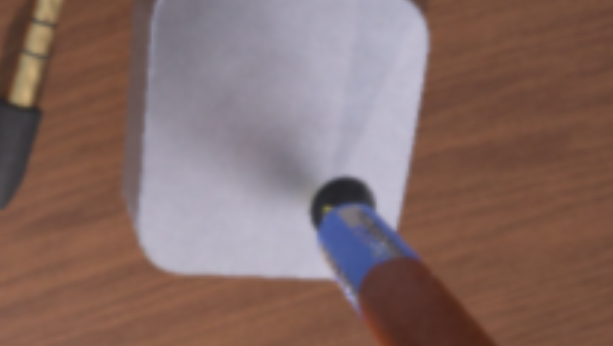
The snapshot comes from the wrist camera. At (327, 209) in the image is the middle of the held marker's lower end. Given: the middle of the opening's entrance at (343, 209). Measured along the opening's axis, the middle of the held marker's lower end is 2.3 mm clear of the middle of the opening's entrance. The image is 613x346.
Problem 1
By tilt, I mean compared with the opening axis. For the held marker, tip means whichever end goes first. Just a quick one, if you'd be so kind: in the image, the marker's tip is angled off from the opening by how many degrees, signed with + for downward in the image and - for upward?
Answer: +3°
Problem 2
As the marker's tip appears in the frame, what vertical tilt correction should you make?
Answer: Tip tilted up
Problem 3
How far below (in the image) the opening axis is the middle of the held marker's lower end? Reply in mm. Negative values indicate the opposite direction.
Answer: -0.7
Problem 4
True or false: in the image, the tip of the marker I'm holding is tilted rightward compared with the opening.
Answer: True
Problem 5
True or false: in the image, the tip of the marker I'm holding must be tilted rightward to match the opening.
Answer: False
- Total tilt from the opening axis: 4 degrees
